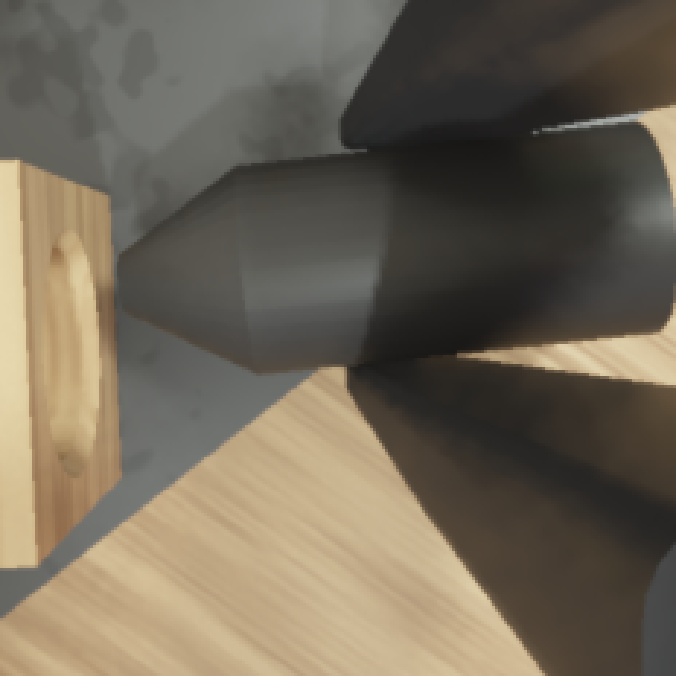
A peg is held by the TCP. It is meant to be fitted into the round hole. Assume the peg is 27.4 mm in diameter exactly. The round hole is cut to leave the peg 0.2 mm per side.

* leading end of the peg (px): [123, 283]
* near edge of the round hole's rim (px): [47, 357]

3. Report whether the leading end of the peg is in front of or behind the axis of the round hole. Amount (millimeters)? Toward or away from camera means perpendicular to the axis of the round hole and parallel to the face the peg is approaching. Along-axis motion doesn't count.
behind, 2.1 mm
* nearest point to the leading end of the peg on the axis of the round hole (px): [123, 350]
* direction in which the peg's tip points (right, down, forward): [-0.99, 0.11, 0.04]

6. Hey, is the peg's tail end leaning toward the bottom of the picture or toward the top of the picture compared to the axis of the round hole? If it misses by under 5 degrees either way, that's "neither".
neither

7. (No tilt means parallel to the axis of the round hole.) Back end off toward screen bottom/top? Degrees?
Toward screen top, 4°
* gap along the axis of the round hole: 6.3 mm
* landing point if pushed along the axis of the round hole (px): [75, 285]
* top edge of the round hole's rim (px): [70, 244]
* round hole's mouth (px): [74, 352]

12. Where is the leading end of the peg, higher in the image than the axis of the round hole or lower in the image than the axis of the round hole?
higher

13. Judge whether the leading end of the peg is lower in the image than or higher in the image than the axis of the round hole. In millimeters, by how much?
higher, 8.6 mm
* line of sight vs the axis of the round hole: 77 degrees
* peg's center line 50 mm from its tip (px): [506, 242]
